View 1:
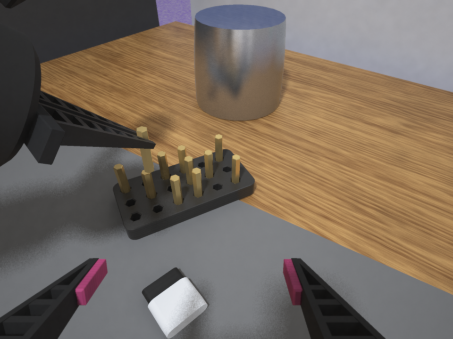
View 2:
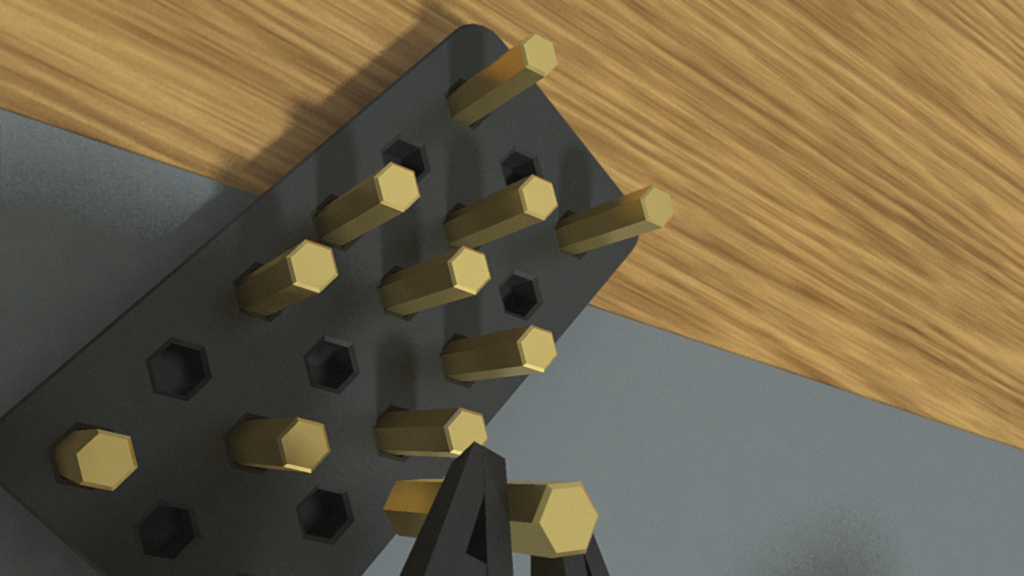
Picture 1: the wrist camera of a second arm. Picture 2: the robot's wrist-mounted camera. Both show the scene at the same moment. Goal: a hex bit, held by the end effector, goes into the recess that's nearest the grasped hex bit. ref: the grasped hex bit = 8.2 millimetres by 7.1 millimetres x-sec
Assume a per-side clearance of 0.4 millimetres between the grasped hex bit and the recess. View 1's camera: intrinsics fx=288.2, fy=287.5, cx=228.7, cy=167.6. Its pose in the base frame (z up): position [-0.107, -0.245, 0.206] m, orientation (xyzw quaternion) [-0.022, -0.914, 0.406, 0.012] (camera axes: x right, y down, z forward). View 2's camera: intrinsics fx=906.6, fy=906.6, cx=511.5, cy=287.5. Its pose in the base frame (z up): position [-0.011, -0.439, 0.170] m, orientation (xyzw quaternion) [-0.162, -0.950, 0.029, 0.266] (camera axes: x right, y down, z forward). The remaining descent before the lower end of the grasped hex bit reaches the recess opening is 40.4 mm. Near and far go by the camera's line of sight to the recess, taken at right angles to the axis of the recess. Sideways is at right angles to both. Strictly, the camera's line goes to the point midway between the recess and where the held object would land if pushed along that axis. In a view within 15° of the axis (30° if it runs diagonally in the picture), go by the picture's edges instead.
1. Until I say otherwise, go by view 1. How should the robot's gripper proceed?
Tilt the hex bit's back end 2 deg to the left, pivoting on its tip. Turn it 16 deg clockwise, as seen from its back end. Shift the hex bit 1.1 mm to the left and 4.2 mm toward the viewer. Then push it straight in.
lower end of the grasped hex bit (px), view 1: x=149, y=170
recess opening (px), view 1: x=157, y=208
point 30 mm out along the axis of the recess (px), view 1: x=151, y=183
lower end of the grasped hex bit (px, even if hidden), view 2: x=409, y=506
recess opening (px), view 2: x=325, y=514
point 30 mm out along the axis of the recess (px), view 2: x=391, y=529
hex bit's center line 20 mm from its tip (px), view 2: x=481, y=512
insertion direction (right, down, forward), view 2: [-0.50, 0.14, 0.86]
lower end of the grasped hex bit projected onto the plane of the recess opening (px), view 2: x=316, y=491
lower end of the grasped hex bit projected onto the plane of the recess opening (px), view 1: x=157, y=204
